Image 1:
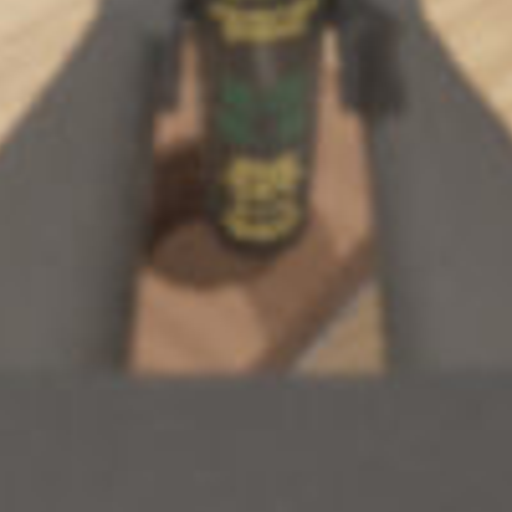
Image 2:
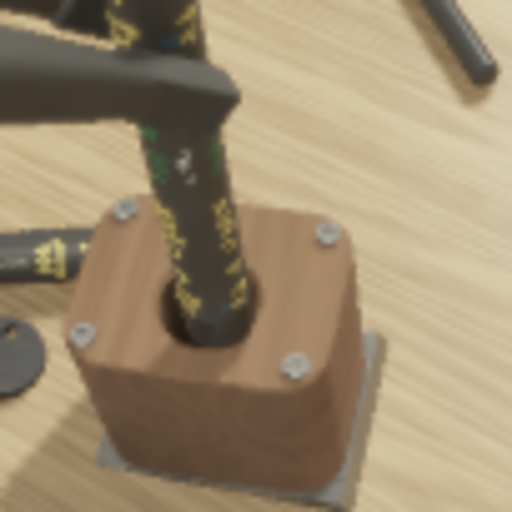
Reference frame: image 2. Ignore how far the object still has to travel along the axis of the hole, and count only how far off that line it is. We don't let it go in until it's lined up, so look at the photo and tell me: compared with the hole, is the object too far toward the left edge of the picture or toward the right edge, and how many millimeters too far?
Toward the right edge, 1.6 mm
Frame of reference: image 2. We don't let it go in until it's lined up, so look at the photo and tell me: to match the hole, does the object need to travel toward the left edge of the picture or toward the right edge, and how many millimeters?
Toward the left edge, 1.6 mm
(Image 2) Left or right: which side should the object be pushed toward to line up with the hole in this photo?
left
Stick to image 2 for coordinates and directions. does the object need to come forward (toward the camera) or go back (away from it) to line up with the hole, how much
back, 6.5 mm
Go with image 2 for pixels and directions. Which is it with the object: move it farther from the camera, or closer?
Move it farther from the camera, 6.5 mm.
